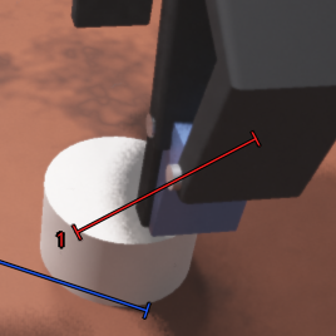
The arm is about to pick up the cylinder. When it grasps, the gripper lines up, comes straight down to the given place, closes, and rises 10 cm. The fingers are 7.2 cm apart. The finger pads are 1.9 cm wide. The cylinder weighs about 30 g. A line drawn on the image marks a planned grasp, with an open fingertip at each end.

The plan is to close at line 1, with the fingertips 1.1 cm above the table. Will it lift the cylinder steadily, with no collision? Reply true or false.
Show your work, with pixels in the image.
Open fingertips: [76, 232] and [255, 138]
Way in: a finger hits the cylinder at [87, 231].
Answer: false
